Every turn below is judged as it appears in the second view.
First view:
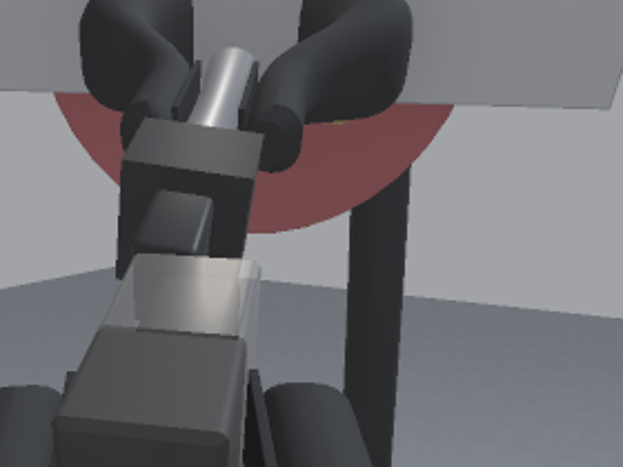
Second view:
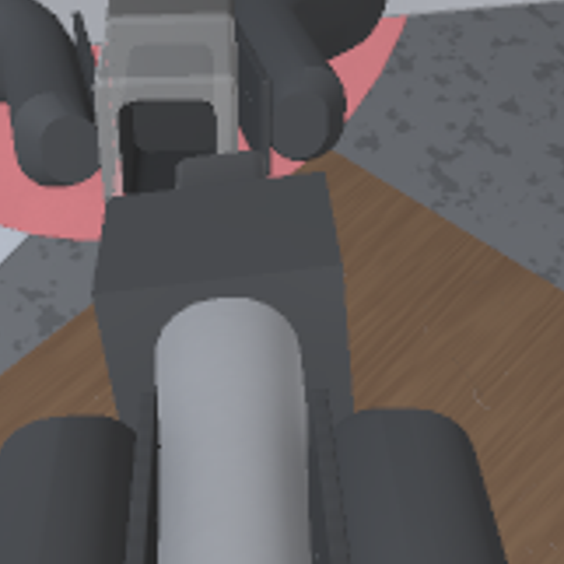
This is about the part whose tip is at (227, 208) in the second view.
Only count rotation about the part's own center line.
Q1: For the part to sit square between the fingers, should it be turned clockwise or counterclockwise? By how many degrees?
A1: Clockwise, 6 degrees
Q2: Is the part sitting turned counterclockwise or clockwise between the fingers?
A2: Counterclockwise
